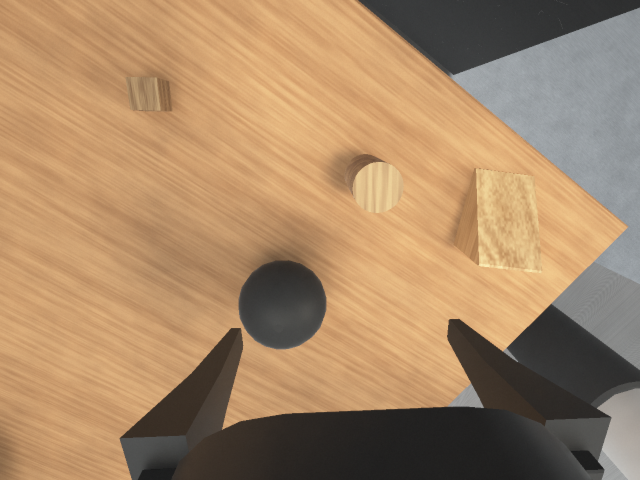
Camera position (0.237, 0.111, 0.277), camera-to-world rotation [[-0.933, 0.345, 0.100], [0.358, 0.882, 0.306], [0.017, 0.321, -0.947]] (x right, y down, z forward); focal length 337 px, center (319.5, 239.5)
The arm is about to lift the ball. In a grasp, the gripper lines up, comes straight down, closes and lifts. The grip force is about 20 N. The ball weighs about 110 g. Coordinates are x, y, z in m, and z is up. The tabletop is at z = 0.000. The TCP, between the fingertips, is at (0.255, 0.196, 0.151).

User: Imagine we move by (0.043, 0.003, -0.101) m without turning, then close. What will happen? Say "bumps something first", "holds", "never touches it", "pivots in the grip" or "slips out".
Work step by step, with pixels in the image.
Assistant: Open fingertips: (217, 277) and (340, 272)
Their height above the table: 0.050 m
Way in: clear.
The fingers overlap it by 0.008 m from their tips.
They meet a corner or a slope.
That's too steep for friction to hold.
Answer: slips out
